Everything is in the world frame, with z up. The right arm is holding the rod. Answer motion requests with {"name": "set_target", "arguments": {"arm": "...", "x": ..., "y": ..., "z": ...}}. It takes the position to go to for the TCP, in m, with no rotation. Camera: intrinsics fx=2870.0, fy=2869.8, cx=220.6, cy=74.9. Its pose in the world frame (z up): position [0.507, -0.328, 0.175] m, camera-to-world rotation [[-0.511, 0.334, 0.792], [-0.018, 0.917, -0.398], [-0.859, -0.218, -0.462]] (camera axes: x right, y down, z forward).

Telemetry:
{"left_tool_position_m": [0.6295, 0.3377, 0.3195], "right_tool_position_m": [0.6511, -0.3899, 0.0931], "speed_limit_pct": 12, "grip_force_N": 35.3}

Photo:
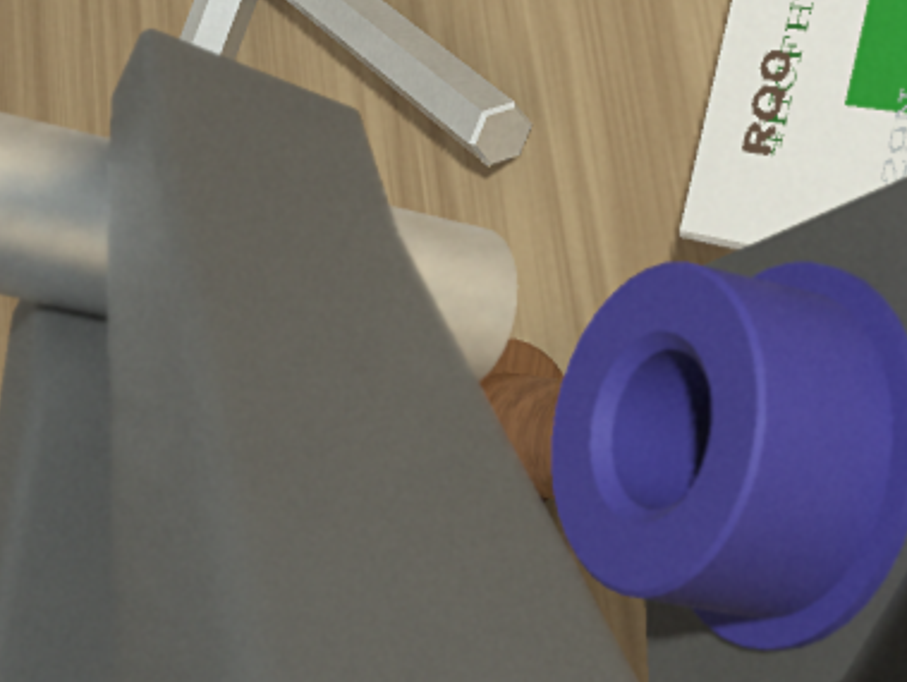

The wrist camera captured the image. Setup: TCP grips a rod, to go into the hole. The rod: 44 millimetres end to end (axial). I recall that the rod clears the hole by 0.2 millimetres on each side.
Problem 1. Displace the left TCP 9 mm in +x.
{"name": "set_target", "arguments": {"arm": "left", "x": 0.6385, "y": 0.3377, "z": 0.3195}}
